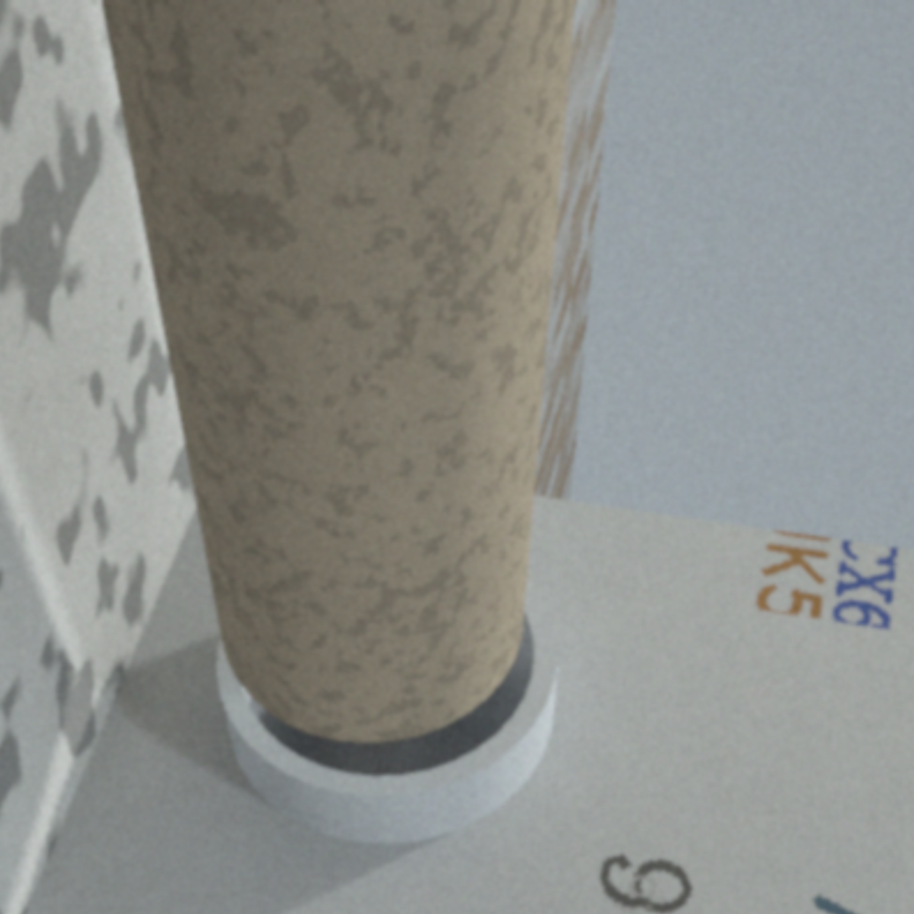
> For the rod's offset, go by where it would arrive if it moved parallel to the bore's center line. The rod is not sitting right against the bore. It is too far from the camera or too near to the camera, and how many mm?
Too near to the camera, by 5 mm.

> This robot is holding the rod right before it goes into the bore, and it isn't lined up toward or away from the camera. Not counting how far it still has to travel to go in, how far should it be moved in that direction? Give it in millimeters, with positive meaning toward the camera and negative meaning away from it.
-5 mm

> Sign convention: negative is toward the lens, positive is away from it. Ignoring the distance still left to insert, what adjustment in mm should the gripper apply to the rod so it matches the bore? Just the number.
5

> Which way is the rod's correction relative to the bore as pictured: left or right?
Right

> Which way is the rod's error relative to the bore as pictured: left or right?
Left
